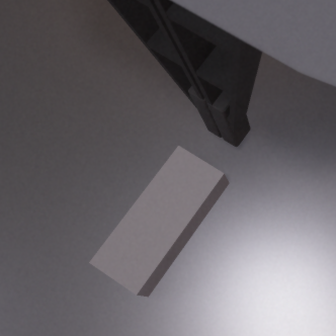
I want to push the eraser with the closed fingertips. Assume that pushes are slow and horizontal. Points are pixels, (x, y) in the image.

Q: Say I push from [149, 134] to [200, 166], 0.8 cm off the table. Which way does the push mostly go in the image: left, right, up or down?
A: right

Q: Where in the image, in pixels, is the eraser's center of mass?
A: [163, 220]

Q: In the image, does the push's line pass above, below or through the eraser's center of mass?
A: Above it

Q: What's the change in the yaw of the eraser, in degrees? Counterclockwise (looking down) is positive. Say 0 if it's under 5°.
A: -28
